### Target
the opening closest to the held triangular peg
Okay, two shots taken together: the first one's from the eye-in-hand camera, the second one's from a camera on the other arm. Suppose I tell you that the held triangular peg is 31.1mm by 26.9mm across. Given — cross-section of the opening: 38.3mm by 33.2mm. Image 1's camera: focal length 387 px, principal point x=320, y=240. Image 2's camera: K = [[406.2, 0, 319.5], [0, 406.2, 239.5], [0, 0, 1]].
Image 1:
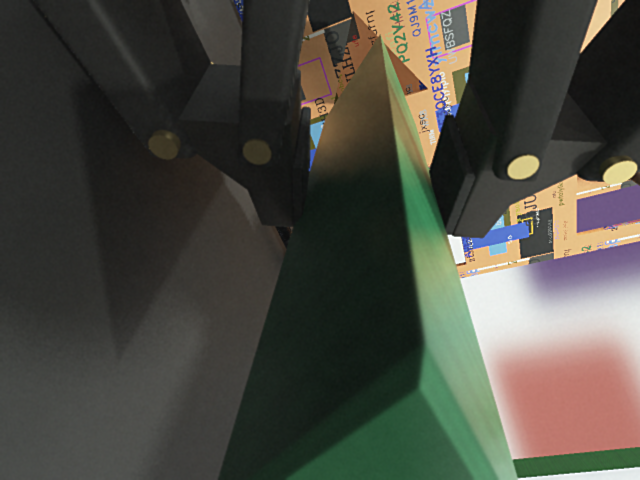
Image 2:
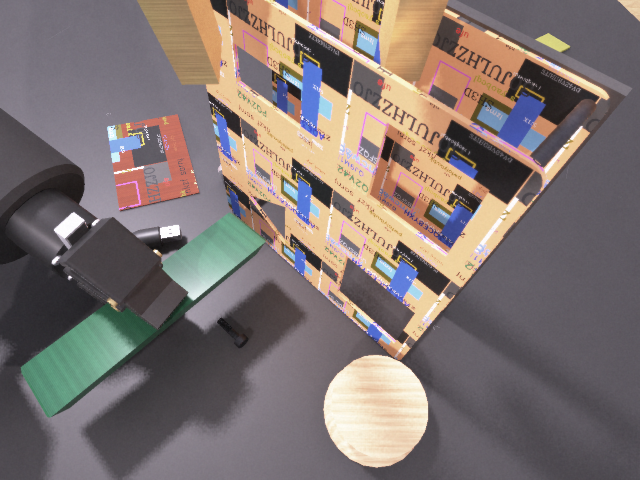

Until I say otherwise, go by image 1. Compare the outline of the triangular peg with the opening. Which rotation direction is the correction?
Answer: Counterclockwise

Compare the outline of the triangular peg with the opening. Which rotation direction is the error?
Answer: Clockwise

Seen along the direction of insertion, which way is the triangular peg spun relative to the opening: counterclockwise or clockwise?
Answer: It's spun clockwise.

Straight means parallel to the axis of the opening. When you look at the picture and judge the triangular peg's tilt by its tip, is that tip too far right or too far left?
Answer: The tip is too far right.

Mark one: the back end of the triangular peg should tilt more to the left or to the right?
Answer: right

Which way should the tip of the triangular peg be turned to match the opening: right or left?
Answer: Left

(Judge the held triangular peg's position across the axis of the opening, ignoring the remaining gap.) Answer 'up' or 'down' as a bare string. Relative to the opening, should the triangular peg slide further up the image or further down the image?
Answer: up

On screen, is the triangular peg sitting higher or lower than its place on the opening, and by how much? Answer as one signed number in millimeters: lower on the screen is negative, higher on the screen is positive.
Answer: -2 mm
